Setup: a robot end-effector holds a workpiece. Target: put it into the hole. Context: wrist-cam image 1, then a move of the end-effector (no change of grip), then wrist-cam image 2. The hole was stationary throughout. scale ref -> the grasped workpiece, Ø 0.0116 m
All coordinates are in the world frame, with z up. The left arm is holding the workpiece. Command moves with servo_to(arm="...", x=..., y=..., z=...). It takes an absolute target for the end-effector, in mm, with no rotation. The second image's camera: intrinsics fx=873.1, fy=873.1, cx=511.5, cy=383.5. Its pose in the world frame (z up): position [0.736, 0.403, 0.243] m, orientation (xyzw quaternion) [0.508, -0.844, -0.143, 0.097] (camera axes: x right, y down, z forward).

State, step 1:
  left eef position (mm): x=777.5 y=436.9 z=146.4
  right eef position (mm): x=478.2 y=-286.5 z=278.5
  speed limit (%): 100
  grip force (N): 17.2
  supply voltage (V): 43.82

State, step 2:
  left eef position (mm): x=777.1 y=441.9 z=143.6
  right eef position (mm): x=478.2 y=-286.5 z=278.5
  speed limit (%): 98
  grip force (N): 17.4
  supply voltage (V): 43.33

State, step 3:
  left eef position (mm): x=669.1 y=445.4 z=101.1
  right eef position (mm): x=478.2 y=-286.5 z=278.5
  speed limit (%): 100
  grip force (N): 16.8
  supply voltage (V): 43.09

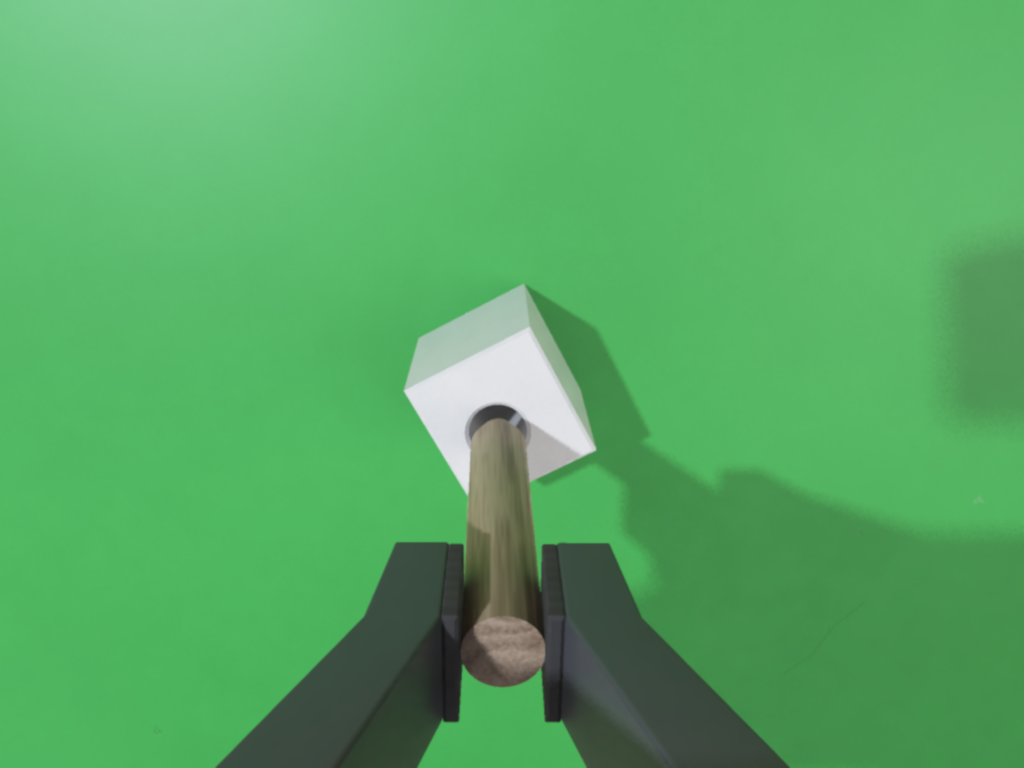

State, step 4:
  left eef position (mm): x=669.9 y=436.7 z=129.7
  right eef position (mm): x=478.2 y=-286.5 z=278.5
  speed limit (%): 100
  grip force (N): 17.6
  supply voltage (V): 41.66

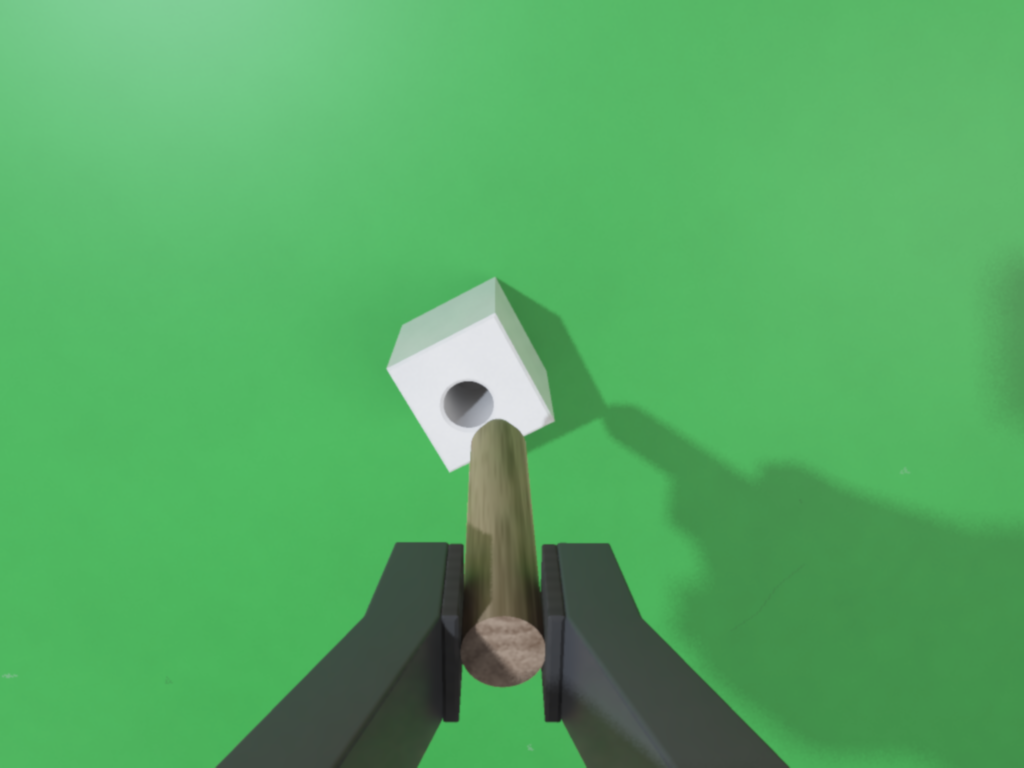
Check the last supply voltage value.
41.66 V

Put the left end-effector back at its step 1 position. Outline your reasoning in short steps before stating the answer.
Now at x=669.9 y=436.7 z=129.7
Move by x=107.6 y=0.2 z=16.7
x: 669.9 + 107.6 = 777.5
y: 436.7 + 0.2 = 436.9
z: 129.7 + 16.7 = 146.4
=> servo_to(arm="left", x=777.5, y=436.9, z=146.4)
